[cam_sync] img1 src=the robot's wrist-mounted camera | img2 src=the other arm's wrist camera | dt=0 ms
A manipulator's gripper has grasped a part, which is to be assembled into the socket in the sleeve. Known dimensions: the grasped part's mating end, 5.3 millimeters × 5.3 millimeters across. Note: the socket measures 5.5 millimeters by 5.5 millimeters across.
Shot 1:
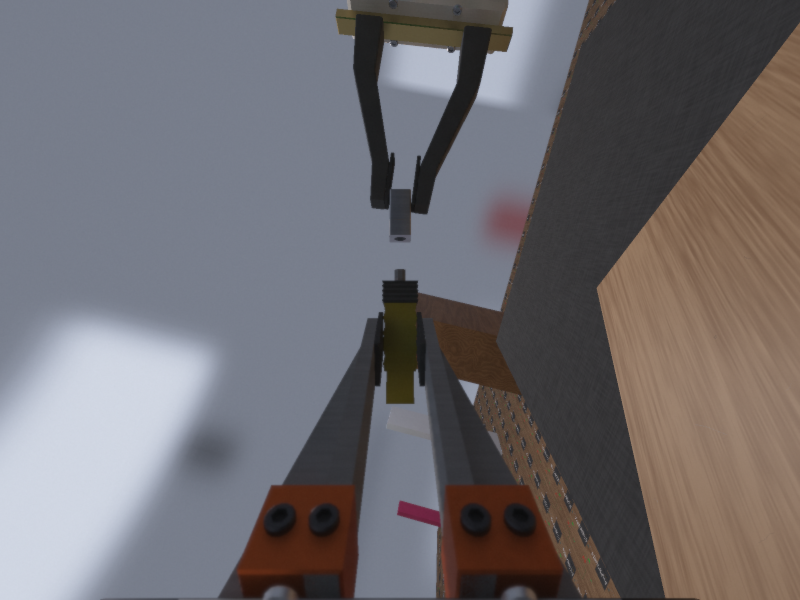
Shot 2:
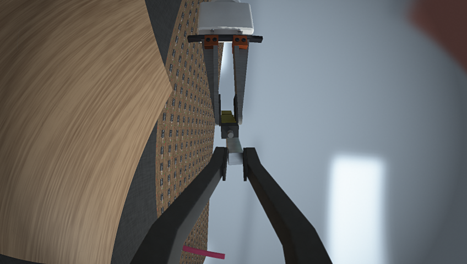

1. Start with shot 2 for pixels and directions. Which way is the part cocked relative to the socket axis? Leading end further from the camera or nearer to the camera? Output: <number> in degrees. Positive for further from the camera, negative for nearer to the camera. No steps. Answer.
0
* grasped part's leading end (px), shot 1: (400, 270)
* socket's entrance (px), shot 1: (400, 238)
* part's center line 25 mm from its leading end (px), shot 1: (400, 321)
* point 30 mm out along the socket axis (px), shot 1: (400, 298)
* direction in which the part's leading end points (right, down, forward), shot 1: [0.00, -0.98, 0.18]
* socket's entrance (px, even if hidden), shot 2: (232, 143)
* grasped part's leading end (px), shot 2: (230, 135)
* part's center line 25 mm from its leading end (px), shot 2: (228, 125)
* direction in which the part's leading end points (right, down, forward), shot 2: [0.10, 0.40, -0.91]
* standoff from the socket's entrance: 0.0160 m
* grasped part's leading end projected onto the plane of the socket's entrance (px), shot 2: (232, 143)
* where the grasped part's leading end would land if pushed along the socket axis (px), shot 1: (400, 238)
